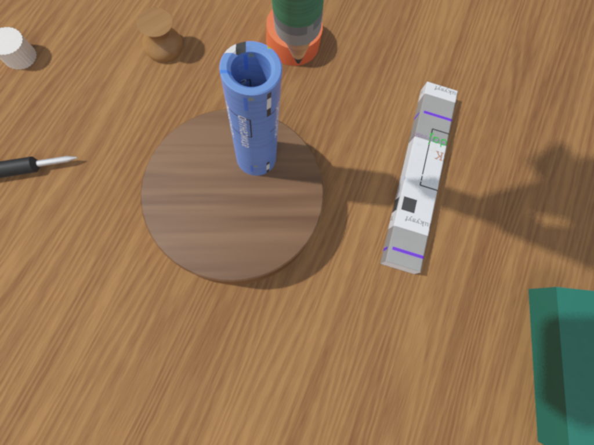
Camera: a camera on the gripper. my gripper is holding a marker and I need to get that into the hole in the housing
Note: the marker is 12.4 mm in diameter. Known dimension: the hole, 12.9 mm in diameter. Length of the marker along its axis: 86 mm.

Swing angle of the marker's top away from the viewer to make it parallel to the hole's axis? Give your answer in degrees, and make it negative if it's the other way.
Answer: 8

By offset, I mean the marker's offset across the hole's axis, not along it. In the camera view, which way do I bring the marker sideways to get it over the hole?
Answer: To the left

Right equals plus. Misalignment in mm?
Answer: 15 mm

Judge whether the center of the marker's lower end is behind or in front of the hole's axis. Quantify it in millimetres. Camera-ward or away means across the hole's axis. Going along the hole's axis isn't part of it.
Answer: behind, 2 mm

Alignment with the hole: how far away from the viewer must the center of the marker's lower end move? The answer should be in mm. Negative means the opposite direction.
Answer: -2

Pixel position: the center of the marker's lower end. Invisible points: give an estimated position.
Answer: (298, 62)

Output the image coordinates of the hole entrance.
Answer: (251, 66)

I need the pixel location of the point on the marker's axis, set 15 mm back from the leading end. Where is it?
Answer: (298, 32)

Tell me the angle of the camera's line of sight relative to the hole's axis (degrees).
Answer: 37°

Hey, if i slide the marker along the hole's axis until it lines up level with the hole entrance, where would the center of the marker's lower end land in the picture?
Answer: (298, 64)

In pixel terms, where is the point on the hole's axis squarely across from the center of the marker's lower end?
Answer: (250, 64)

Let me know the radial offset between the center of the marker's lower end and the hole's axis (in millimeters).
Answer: 15 mm

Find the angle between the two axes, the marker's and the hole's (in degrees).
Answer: 10°
